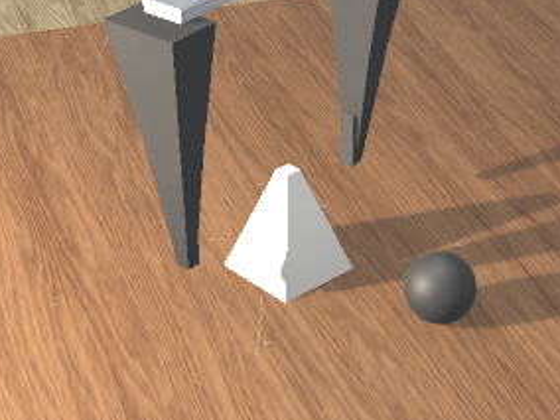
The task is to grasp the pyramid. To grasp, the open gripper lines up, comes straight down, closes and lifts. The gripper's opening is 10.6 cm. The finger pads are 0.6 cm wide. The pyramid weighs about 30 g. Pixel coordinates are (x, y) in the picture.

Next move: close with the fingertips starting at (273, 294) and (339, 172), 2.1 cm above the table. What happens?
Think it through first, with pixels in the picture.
Way in: clear.
The fingers overlap it by 2.5 cm from their tips.
They meet a corner or a slope.
That's too steep for friction to hold.
Answer: It slips out as the fingers close.
